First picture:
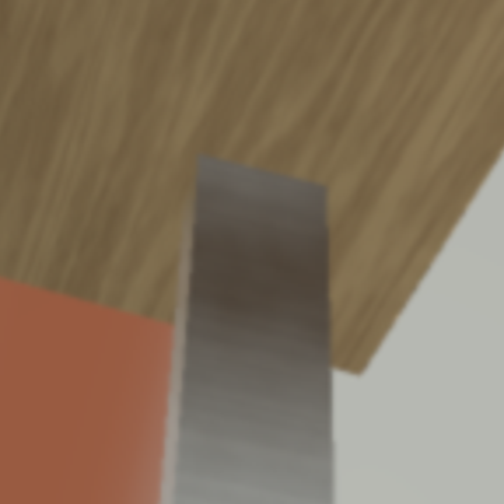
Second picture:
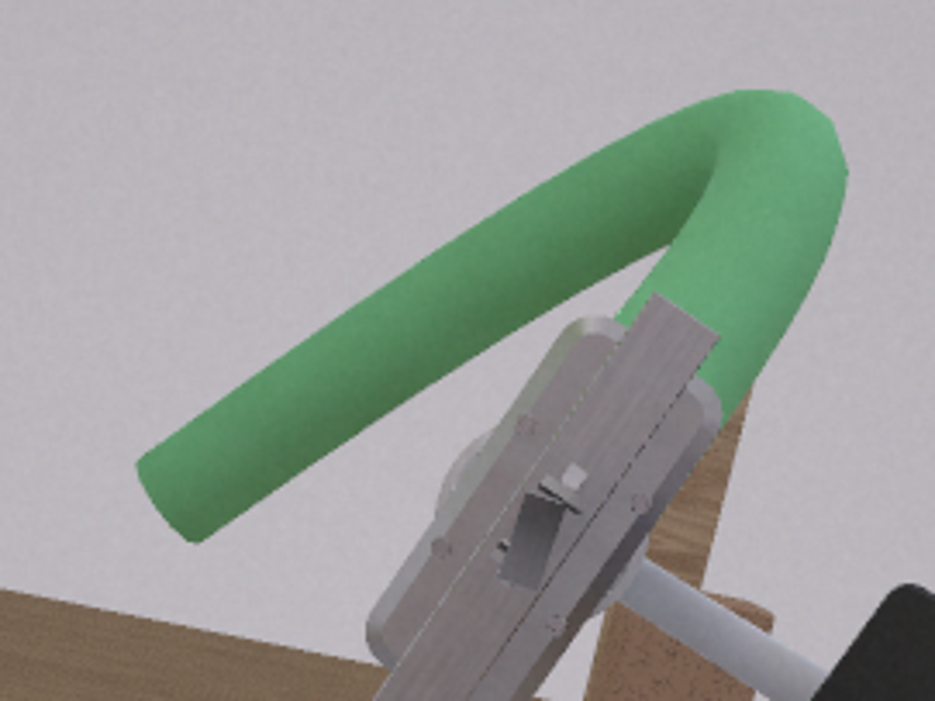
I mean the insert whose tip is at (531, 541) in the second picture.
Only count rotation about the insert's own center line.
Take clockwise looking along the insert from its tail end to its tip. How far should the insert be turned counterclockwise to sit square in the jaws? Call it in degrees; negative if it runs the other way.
+16
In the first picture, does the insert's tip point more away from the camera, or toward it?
away
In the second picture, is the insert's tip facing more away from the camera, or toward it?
toward
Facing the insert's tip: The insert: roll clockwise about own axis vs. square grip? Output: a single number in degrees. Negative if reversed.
-16
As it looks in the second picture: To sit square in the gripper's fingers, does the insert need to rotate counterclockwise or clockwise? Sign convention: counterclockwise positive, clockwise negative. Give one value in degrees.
-16
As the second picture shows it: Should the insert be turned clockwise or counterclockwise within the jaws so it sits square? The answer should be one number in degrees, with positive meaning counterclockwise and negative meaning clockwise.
-16
